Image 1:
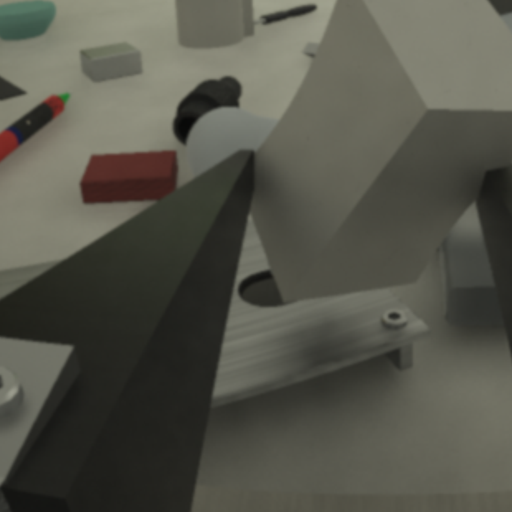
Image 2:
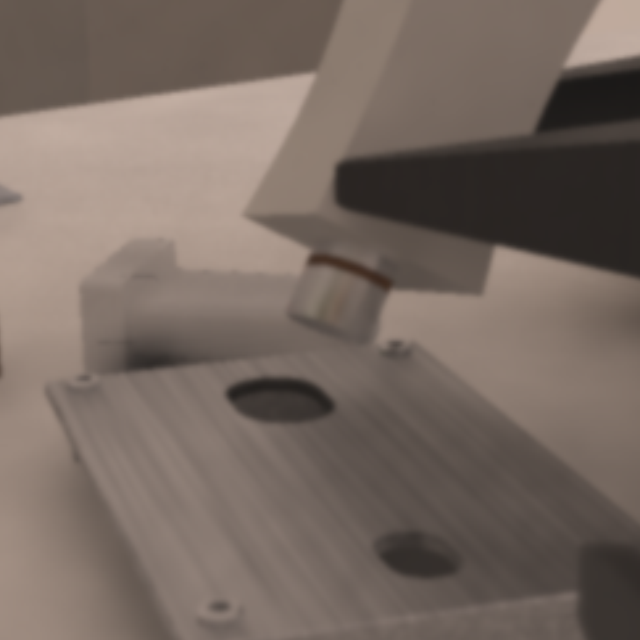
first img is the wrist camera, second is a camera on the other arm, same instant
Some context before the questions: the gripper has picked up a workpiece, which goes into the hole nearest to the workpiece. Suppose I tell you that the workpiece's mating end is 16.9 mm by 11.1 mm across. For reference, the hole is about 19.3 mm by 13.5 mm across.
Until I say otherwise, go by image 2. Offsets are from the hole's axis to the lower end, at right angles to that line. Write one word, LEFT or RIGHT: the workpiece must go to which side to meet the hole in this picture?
LEFT
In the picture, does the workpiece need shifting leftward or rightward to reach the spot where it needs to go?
It needs shifting leftward.
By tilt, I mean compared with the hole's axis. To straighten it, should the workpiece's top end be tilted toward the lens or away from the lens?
Toward the lens, 25 degrees.
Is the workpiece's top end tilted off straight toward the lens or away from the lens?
Away from the lens, 25 degrees.
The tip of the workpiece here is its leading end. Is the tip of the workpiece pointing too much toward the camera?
Yes
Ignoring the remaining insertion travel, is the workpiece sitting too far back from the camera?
Yes.
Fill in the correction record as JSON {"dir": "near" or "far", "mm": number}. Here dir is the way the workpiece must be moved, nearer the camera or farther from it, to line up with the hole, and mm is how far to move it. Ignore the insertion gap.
{"dir": "near", "mm": 4.0}
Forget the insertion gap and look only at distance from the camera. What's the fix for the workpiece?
Move it toward the camera.
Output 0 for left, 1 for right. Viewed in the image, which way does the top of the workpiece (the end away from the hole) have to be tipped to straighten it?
0
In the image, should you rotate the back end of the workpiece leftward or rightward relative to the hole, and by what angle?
Leftward, 24°
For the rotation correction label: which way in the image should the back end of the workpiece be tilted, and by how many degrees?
Left, 24°
